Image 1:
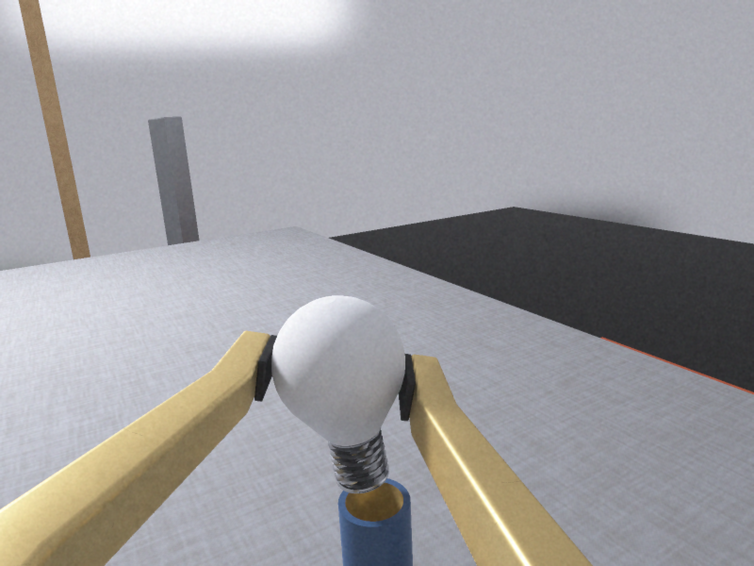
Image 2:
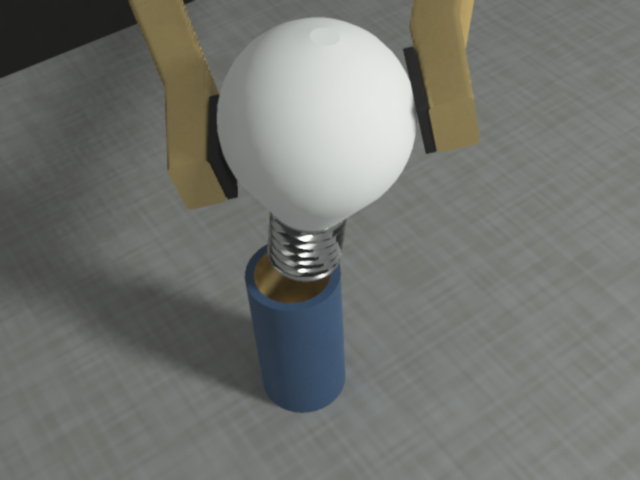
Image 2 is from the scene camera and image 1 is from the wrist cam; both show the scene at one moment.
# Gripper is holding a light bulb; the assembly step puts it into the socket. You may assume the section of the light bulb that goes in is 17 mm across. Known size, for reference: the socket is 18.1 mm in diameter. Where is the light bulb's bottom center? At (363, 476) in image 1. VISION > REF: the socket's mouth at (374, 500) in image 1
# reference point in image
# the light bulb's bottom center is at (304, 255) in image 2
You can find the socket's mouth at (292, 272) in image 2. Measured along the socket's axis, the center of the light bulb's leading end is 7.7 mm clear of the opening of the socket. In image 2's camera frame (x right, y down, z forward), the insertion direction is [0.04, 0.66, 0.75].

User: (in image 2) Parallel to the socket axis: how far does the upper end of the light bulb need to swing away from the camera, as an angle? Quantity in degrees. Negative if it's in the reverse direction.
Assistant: 0
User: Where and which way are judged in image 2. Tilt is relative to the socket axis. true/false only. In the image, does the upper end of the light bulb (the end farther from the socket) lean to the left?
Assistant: false
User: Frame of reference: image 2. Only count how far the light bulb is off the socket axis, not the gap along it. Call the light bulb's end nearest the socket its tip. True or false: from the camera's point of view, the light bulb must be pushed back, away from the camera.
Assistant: True
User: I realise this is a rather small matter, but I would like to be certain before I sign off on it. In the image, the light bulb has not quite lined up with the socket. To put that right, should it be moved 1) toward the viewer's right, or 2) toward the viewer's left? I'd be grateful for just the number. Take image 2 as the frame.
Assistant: 2
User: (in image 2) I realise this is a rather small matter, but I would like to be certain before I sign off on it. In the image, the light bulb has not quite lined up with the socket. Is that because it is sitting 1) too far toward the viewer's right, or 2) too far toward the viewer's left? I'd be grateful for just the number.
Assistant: 1
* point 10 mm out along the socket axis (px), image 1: (372, 472)
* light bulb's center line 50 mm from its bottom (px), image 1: (331, 327)
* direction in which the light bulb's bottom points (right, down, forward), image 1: [0.17, 0.94, 0.28]
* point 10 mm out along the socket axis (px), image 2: (289, 244)
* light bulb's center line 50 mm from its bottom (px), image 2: (321, 74)
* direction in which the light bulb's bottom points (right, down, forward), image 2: [-0.08, 0.67, 0.74]
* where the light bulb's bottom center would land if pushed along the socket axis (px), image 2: (306, 276)
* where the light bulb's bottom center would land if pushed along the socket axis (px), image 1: (364, 497)
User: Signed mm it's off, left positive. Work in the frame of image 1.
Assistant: 3.0 mm
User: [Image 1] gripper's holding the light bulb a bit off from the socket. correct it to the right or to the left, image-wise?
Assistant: to the right
